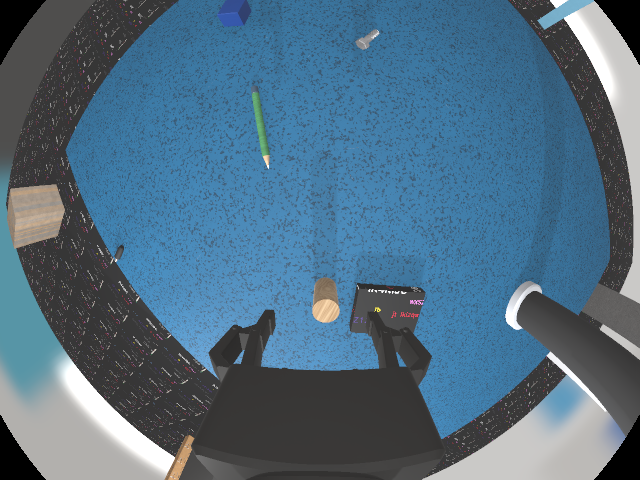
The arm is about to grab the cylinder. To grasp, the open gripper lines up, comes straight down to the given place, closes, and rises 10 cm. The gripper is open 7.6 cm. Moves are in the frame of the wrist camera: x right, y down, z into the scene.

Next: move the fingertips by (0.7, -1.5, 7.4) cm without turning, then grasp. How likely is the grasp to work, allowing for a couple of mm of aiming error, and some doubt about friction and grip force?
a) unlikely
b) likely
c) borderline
c

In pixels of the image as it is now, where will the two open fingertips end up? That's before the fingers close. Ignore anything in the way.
(293, 284) and (360, 285)

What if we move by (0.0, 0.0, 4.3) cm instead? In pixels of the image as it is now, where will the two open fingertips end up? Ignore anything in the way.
(283, 303) and (358, 305)

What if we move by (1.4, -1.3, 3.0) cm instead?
(295, 295) and (374, 295)

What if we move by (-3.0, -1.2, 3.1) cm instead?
(250, 294) and (329, 297)

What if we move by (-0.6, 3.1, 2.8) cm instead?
(276, 337) and (353, 338)

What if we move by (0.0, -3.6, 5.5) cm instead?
(284, 267) and (357, 268)

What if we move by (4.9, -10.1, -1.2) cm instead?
(335, 192) and (428, 197)
